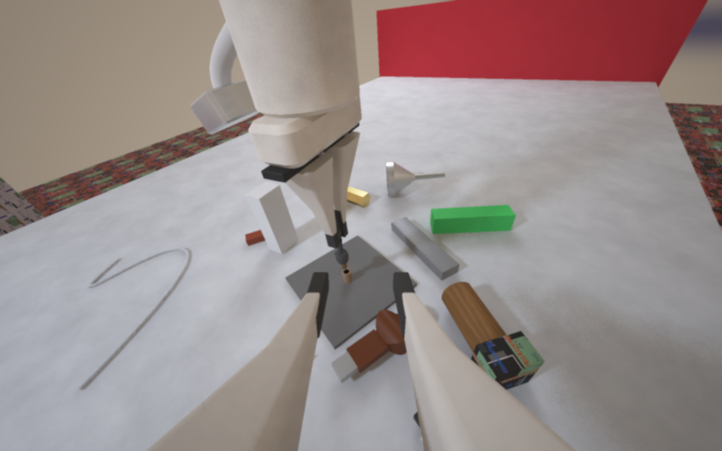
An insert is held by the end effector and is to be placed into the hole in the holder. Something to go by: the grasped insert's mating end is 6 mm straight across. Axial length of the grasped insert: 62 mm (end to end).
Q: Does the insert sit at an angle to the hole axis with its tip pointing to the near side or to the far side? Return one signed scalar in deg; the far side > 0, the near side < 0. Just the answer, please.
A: 7

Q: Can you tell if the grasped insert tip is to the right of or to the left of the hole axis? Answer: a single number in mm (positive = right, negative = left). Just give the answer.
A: -1
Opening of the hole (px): (346, 271)
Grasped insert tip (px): (344, 267)
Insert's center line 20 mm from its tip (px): (342, 256)
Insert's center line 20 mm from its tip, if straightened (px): (342, 254)
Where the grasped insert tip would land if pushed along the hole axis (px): (345, 271)
